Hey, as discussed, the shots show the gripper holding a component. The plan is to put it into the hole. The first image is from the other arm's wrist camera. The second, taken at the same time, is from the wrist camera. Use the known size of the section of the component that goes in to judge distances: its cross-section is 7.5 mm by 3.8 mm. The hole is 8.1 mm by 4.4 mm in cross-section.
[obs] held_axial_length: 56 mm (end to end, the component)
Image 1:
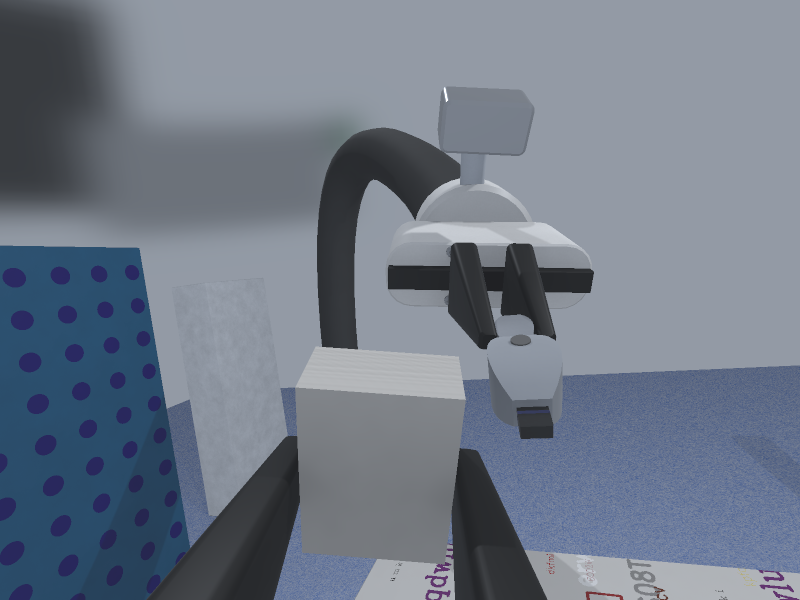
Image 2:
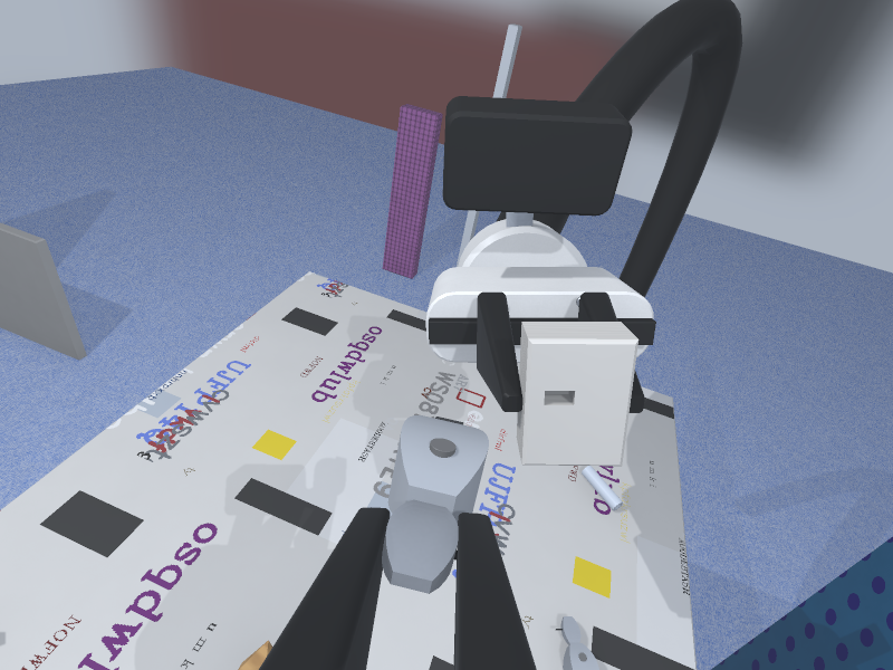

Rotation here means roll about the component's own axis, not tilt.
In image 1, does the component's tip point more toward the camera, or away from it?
Toward
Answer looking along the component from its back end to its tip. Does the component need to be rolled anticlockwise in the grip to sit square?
Yes
